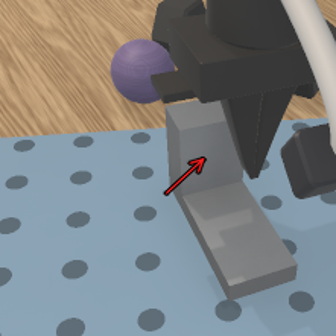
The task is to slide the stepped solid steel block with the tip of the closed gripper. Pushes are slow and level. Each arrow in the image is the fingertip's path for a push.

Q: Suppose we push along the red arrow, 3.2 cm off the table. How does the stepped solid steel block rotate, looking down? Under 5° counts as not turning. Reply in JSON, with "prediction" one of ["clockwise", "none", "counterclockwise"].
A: {"prediction": "clockwise"}
